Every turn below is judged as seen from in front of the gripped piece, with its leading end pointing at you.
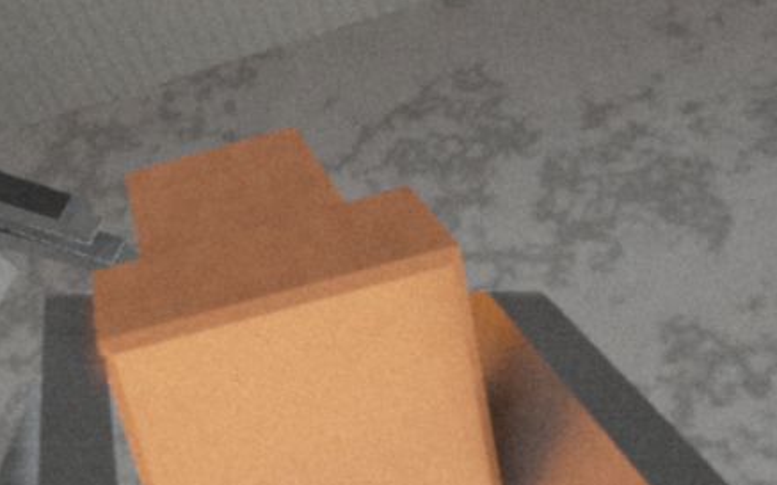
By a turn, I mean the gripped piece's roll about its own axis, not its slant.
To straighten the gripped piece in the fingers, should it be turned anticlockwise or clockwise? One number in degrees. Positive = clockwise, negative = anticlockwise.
-16
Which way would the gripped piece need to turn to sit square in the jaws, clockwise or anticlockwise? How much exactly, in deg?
anticlockwise, 16°
